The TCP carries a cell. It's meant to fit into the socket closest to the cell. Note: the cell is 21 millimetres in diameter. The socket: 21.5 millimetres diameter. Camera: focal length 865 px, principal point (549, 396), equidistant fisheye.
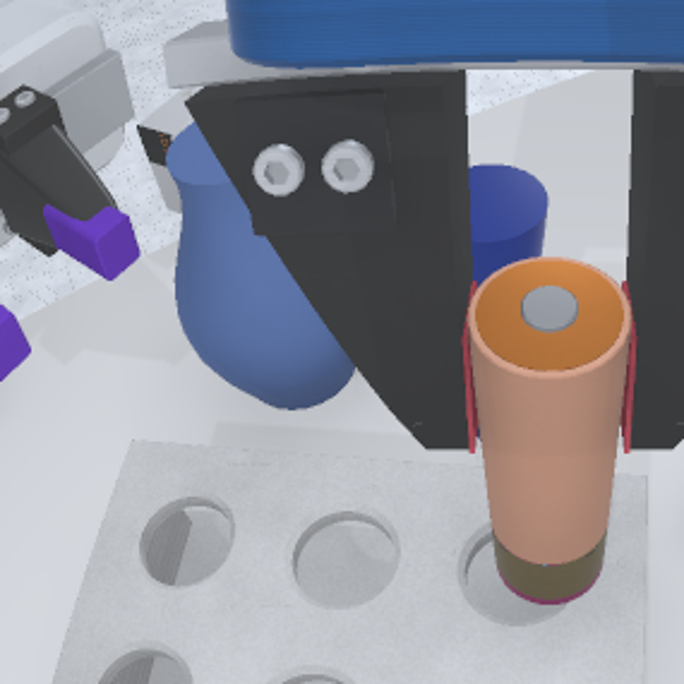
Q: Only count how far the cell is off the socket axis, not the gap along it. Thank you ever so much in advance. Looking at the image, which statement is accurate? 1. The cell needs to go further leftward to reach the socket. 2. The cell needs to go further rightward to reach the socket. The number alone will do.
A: 1
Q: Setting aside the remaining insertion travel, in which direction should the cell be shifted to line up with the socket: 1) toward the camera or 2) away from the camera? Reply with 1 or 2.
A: 1
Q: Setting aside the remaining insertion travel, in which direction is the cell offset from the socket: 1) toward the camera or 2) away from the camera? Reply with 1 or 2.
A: 2
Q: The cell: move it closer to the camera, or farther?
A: Closer
